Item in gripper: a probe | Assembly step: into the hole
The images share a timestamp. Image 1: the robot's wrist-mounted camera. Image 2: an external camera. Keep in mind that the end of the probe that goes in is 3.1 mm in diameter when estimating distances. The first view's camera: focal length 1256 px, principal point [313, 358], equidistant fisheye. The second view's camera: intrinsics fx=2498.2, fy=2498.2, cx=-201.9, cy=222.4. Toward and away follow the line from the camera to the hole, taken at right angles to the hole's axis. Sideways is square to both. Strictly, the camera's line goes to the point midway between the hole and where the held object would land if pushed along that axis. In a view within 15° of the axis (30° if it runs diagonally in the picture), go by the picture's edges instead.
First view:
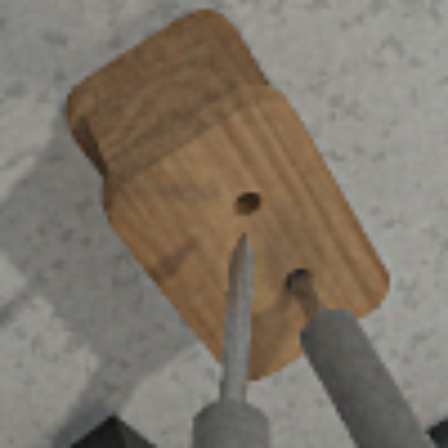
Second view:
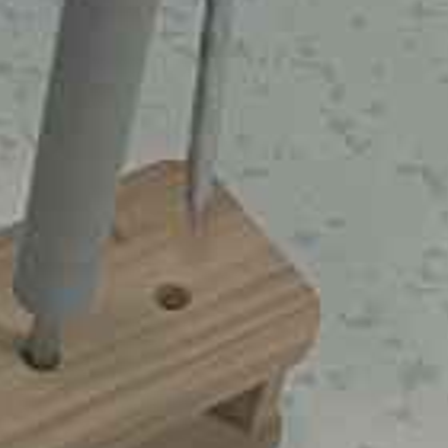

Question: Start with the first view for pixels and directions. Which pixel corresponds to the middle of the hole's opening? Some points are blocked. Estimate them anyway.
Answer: [248, 205]
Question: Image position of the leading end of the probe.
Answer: [243, 235]
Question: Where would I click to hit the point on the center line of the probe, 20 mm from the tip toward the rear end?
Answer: [236, 337]
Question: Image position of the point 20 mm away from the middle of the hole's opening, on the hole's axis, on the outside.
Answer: [300, 294]
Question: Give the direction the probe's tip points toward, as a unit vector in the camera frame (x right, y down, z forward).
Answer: [0.00, -0.68, 0.74]
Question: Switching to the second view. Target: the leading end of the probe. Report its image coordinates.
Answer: [193, 225]
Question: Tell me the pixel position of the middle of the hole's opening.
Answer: [172, 295]
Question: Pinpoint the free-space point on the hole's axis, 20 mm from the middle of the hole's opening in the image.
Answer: [201, 179]
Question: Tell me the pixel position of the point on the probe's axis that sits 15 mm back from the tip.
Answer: [207, 102]
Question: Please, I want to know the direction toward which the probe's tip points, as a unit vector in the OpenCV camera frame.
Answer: [-0.02, 0.86, 0.50]
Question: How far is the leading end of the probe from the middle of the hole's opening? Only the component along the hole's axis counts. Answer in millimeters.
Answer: 8.0 mm
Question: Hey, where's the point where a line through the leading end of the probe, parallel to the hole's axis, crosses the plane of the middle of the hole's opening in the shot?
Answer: [181, 270]
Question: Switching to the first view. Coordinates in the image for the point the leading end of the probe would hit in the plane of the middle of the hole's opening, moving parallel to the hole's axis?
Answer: [224, 201]
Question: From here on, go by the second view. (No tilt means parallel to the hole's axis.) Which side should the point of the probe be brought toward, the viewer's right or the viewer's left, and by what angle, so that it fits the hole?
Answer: The viewer's left, 7°
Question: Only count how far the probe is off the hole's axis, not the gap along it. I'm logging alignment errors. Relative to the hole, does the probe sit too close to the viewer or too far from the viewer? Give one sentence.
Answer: It sits too far from the viewer.
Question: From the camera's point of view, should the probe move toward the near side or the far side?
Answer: Toward the near side.
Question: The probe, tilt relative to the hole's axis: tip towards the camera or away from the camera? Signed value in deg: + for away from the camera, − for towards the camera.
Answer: -20
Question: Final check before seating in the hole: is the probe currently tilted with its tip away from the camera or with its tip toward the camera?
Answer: It is tilted with its tip 20° toward the camera.
